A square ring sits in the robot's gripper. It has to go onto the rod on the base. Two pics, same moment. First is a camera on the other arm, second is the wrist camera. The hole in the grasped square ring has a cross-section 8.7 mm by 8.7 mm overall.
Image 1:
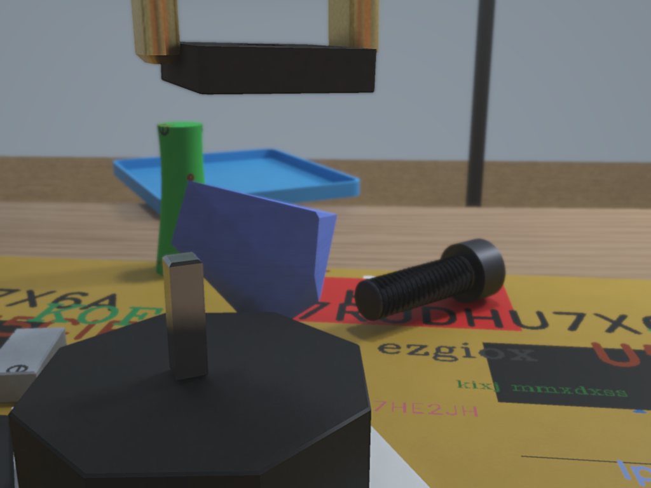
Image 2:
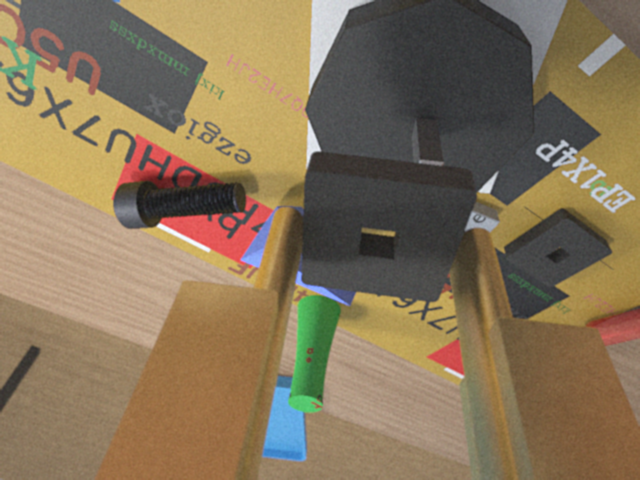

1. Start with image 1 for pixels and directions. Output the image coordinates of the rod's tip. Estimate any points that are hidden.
(182, 257)
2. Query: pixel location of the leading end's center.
(262, 86)
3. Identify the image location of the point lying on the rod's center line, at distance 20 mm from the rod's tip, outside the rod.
(177, 172)
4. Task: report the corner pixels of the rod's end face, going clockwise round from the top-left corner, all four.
(165, 255), (191, 251), (198, 259), (171, 262)
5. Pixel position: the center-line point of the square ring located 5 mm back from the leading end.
(262, 62)
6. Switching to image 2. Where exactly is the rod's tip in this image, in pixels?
(429, 172)
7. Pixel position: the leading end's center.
(379, 221)
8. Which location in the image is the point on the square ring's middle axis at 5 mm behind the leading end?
(378, 234)
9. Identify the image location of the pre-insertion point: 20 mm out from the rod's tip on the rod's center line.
(433, 210)
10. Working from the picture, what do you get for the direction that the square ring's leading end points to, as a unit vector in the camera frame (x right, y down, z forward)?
[0.13, -0.67, 0.73]
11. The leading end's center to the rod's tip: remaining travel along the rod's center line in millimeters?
39.2 mm
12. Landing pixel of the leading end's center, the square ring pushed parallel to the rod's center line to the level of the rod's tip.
(381, 140)
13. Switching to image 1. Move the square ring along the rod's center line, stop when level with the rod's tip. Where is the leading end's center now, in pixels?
(266, 259)
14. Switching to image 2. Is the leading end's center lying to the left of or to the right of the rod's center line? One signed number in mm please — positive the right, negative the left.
-14.6
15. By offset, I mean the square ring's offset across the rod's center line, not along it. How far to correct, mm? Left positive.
-14.6 mm
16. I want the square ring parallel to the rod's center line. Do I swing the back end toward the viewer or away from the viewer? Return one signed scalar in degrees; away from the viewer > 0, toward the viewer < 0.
1.0
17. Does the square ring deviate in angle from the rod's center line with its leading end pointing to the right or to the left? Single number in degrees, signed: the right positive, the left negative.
1.0
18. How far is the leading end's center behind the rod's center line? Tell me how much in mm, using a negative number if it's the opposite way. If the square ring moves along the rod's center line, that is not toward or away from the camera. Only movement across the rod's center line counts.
-13.5
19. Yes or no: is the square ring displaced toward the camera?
Yes
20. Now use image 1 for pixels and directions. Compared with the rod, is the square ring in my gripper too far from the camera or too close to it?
It's too close to the camera.
